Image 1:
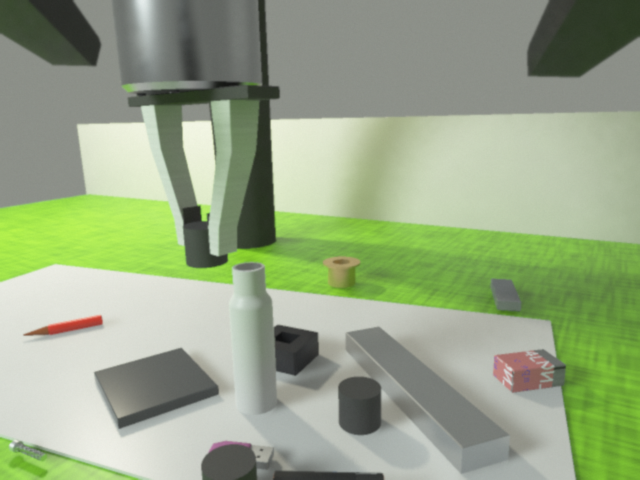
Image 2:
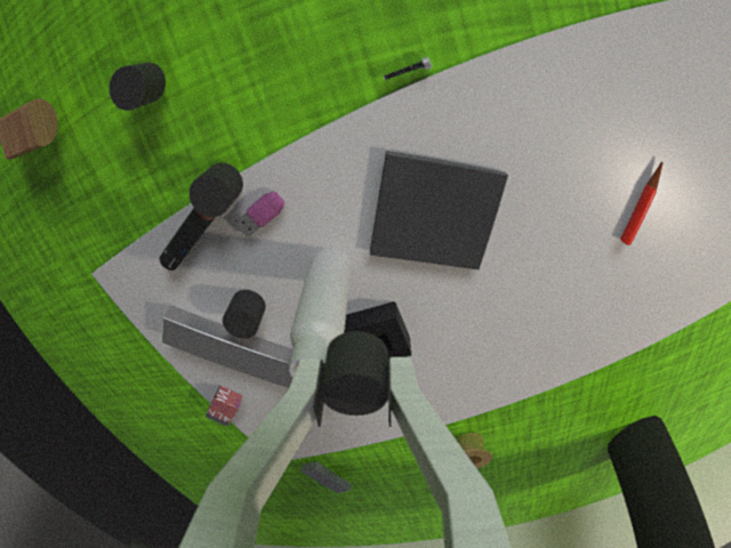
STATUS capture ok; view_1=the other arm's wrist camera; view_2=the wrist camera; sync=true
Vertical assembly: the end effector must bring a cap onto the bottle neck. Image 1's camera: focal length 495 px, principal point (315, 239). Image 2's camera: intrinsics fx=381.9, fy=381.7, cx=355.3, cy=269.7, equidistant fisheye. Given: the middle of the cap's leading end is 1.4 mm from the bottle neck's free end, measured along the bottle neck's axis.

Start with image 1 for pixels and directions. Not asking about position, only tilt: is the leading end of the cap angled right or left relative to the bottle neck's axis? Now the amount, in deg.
0°
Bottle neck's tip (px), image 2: (309, 373)
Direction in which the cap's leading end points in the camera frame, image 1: [0.03, 0.97, 0.24]
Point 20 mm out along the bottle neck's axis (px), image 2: (303, 409)
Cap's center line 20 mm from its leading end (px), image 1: (204, 229)
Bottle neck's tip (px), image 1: (248, 266)
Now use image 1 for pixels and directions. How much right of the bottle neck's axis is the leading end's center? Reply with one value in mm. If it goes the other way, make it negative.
-23.4
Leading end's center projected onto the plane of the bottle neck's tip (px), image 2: (357, 350)
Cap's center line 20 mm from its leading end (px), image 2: (354, 391)
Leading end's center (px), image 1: (207, 262)
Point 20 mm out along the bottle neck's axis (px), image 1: (246, 232)
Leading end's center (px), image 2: (357, 353)
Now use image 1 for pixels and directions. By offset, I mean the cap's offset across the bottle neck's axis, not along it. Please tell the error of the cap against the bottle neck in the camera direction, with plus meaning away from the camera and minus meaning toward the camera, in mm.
+10.2 mm
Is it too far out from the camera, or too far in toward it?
Too far out from the camera, 10.2 mm.
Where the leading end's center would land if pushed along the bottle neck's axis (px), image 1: (207, 264)
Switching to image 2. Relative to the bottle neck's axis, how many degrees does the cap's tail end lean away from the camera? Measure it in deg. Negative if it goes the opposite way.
0
